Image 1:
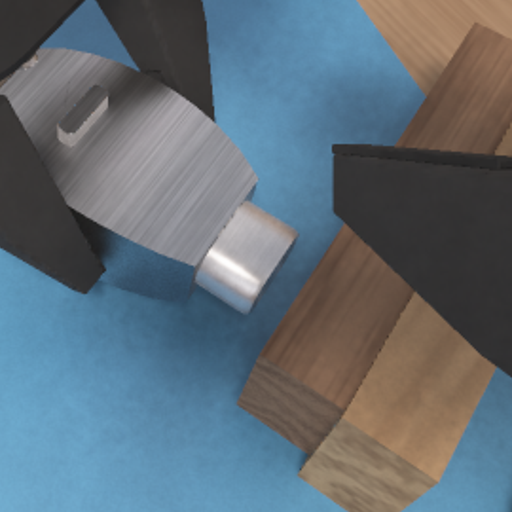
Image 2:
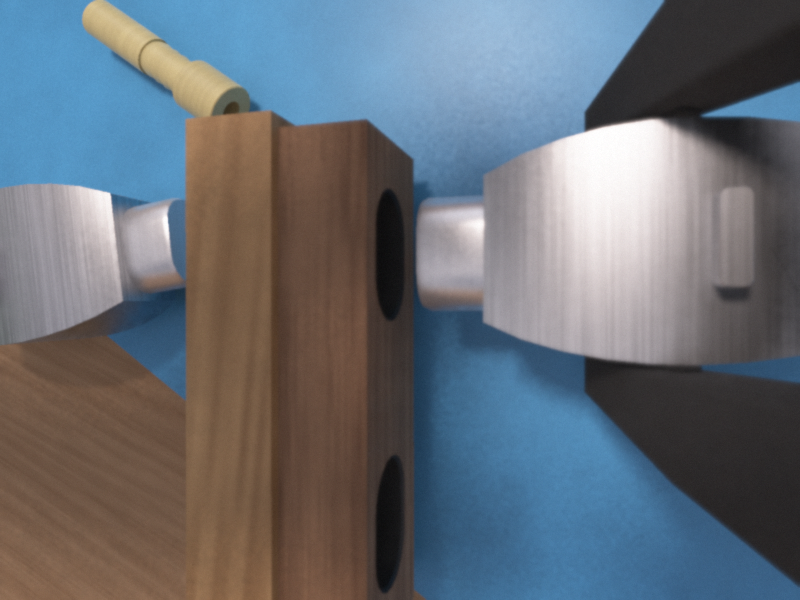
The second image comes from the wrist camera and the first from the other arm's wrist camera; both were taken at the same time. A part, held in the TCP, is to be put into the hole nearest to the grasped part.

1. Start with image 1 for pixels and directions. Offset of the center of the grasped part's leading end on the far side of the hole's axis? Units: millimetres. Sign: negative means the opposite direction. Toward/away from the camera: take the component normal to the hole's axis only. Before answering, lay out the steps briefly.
Image 1: tip at [274, 274], hole at [304, 291]
Image 2: tip at [425, 254], hole at [391, 255]
Let g be the gap along the axis, d the offset away from image 1's camera, and s the offset downward in image 1
s ≈ 0.3 mm
In image 1 it looks 8.1 mm out along the axis: 1.0 g - 0.04 d = 8.1
In image 2 it looks 0.0 mm across the axis (down is positive): 0.52 d - 0.85 s = 0.0
Solving: g = 8.1 mm, d = 0.5 mm
So: 0.5
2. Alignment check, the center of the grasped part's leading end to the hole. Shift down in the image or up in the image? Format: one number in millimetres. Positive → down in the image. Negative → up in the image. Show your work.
Tip at [274, 274], hole at [304, 291]
Gap along the axis ≈ 8.1 mm
Pushed straight in, it lands at [303, 292]
Its miss has a component of 1.4 px down in the image
Scale that way ≈ 4.13 px/mm
Offset = 1.4 / 4.13 = 0.3 mm
So: -0.3
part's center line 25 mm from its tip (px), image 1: [187, 219]
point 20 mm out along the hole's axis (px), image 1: [232, 246]
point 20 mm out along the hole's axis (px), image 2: [477, 253]
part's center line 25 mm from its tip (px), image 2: [537, 251]
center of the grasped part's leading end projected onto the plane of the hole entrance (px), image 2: [391, 255]
